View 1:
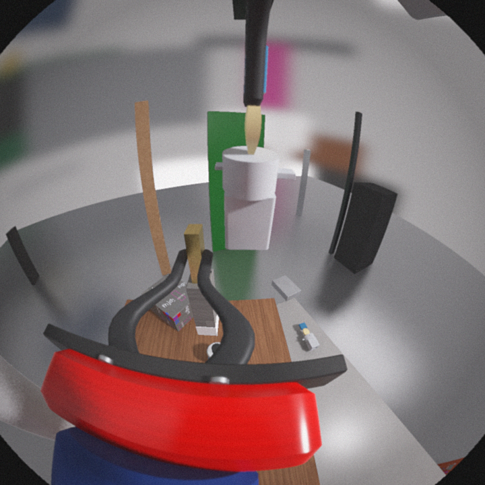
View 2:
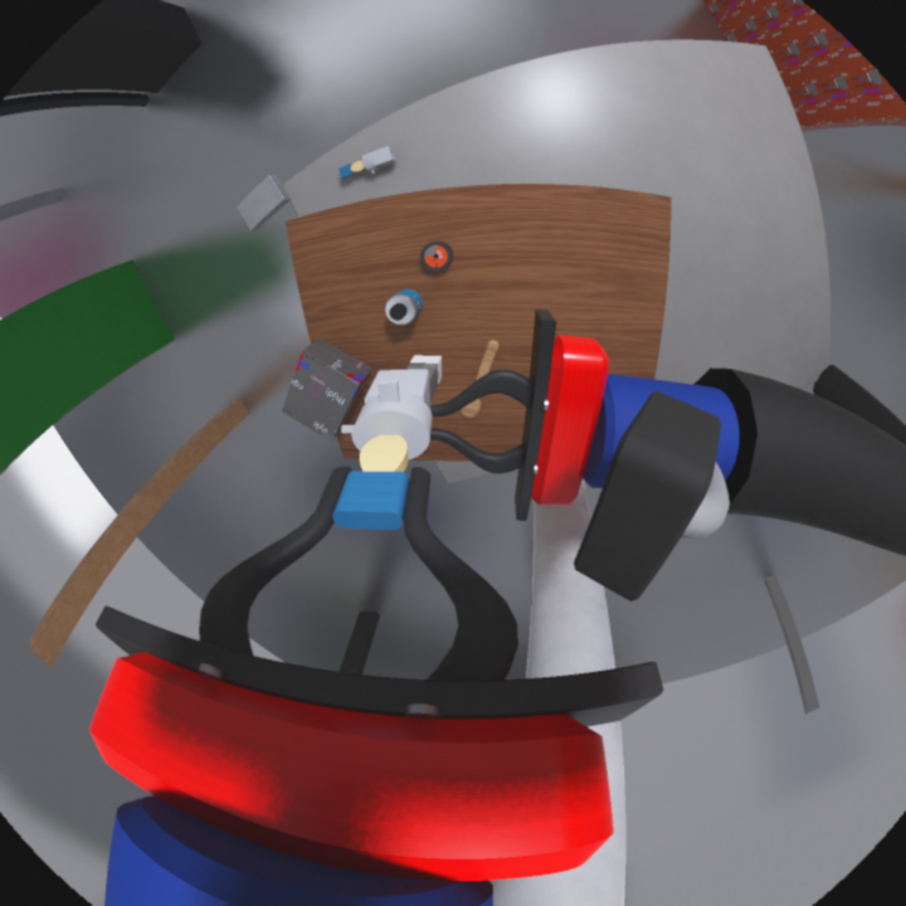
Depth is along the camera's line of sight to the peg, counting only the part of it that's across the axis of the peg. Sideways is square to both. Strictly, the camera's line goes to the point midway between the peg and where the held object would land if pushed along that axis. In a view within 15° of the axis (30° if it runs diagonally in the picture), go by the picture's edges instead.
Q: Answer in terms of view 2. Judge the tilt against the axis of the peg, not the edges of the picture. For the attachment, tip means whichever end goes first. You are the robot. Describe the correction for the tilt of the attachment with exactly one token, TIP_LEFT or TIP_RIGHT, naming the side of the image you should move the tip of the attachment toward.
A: TIP_RIGHT

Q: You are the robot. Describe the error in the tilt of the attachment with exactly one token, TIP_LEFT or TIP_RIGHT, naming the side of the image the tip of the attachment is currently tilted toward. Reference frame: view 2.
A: TIP_LEFT

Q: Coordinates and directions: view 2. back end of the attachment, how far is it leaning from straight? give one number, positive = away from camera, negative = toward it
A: -4°

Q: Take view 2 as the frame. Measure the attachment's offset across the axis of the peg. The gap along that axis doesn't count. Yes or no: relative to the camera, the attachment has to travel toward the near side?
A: No
